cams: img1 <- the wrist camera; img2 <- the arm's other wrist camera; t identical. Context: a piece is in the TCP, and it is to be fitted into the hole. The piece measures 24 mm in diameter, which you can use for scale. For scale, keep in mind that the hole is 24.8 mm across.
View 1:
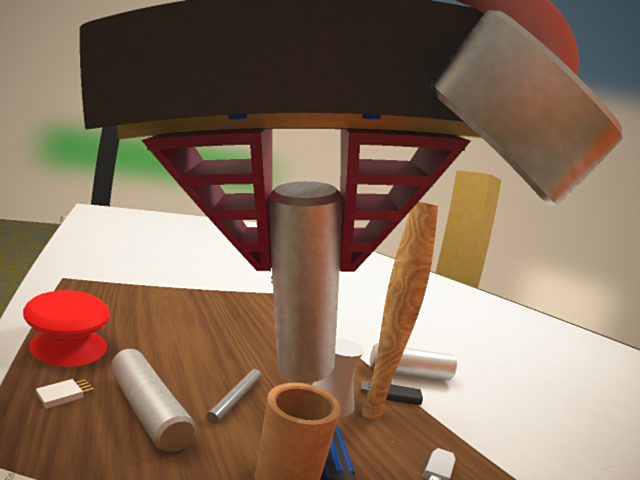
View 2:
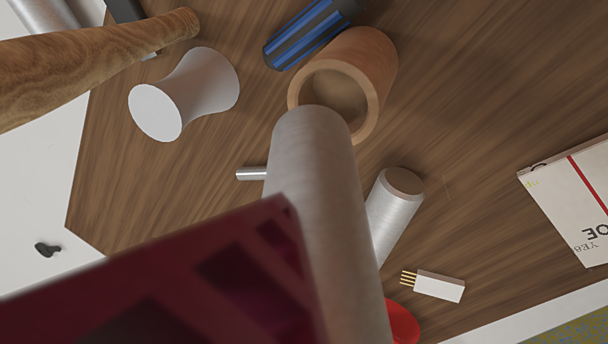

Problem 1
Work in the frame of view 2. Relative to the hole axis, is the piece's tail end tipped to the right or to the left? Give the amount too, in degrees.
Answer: right, 19°

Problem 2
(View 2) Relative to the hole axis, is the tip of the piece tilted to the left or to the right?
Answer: left

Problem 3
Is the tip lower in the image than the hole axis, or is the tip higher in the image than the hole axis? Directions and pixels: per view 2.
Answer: lower

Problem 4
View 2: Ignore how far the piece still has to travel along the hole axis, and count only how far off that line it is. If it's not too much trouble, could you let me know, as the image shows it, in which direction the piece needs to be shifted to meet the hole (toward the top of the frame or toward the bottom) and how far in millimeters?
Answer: Toward the top of the frame, 4 mm
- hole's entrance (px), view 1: [304, 402]
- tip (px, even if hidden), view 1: [306, 365]
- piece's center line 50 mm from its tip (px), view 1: [305, 261]
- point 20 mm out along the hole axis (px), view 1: [312, 363]
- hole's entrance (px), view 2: [331, 106]
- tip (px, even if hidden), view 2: [311, 137]
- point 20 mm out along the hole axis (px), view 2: [312, 133]
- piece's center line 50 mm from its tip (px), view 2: [313, 264]
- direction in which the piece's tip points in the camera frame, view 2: [0.01, -0.57, 0.82]
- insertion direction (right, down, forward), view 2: [0.33, -0.53, 0.78]
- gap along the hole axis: 17 mm
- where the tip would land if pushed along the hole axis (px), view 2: [326, 115]
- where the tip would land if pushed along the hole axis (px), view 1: [299, 397]
